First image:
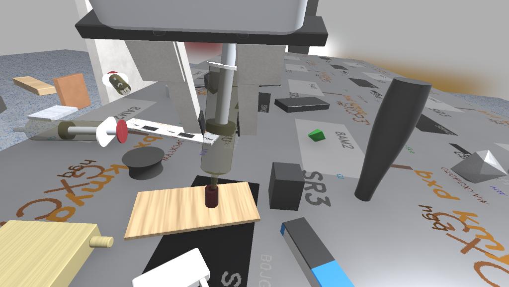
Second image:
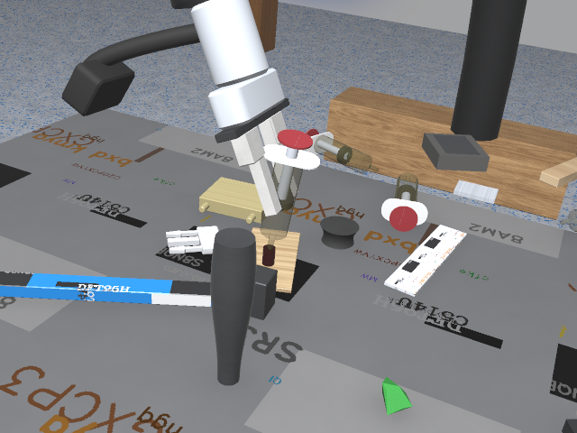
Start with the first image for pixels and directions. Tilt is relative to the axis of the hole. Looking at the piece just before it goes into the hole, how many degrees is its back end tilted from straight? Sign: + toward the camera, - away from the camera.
-8°

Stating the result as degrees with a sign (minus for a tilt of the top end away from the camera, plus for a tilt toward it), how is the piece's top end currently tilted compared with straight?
-8°

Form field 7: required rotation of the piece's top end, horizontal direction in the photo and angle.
Left, 6°

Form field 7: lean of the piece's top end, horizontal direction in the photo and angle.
Right, 6°

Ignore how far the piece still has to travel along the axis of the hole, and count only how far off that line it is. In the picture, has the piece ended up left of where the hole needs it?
No

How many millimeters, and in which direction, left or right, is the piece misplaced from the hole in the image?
1.4 mm, right

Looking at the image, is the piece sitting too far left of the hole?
No
